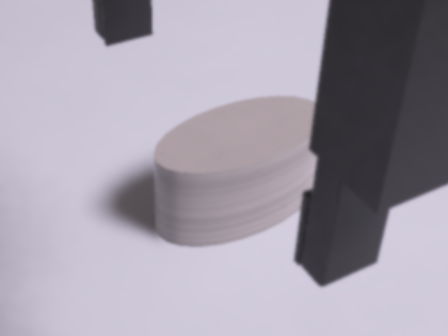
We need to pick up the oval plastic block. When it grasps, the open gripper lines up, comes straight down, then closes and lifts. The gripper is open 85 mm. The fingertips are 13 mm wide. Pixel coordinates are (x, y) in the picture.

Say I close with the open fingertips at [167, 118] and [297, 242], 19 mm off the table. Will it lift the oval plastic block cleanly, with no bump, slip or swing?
Yes
